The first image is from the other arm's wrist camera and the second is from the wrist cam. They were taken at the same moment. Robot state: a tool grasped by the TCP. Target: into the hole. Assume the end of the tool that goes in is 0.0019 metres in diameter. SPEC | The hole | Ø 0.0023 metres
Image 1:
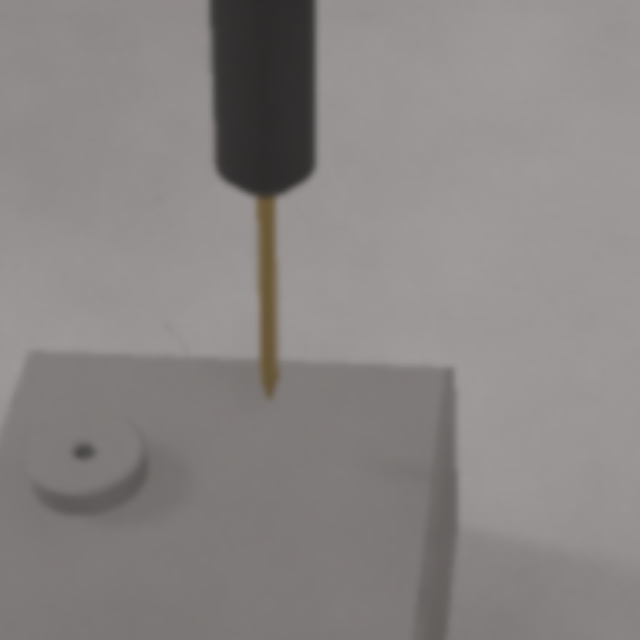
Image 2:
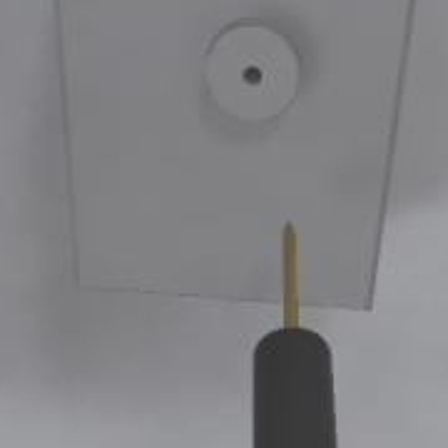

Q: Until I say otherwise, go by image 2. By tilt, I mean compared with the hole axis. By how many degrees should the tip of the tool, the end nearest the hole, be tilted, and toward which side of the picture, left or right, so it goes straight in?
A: 3.2° to the right

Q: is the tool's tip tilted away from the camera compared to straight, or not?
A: no

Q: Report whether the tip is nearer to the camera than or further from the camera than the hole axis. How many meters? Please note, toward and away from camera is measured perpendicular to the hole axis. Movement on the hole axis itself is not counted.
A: 0.0186 m further

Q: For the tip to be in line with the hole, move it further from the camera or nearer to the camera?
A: nearer

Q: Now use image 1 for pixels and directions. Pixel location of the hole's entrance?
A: [85, 449]

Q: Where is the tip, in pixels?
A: [270, 400]

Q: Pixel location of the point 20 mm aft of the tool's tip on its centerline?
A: [267, 244]

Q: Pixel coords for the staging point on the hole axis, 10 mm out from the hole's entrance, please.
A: [72, 378]

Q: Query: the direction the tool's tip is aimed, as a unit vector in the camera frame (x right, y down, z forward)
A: [-0.02, 0.80, 0.60]

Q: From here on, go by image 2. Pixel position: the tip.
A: [288, 221]

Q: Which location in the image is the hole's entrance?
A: [252, 77]

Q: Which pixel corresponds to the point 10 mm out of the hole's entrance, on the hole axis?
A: [248, 112]

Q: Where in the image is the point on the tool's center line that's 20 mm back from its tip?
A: [290, 310]

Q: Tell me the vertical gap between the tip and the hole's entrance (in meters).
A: 0.0025

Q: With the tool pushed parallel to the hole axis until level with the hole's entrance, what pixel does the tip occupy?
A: [289, 212]

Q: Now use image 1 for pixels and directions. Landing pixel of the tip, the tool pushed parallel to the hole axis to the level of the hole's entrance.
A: [271, 417]
